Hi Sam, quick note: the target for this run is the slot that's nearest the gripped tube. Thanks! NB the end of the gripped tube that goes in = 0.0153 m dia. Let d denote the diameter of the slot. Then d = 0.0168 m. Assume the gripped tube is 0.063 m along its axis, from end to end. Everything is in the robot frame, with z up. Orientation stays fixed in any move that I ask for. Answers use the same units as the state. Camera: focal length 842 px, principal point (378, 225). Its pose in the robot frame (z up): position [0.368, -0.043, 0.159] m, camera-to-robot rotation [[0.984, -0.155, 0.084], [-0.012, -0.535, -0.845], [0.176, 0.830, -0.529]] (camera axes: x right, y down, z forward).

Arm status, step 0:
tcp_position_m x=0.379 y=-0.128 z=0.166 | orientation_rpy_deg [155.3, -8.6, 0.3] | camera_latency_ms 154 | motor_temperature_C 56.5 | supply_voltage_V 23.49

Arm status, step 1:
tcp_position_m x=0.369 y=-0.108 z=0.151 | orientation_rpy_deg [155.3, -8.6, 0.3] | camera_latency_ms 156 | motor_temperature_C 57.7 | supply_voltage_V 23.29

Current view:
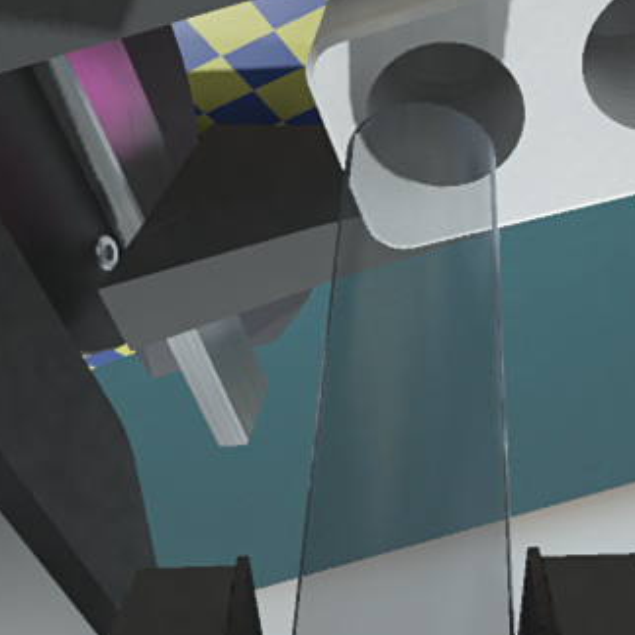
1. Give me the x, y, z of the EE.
x=0.369 y=-0.108 z=0.151
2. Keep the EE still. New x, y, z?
x=0.369 y=-0.108 z=0.151
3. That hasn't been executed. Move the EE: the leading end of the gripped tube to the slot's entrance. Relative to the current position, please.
x=0.003 y=0.001 z=-0.003
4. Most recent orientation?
[155.3, -8.6, 0.3]
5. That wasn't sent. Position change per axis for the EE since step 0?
x=-0.010 y=0.020 z=-0.015
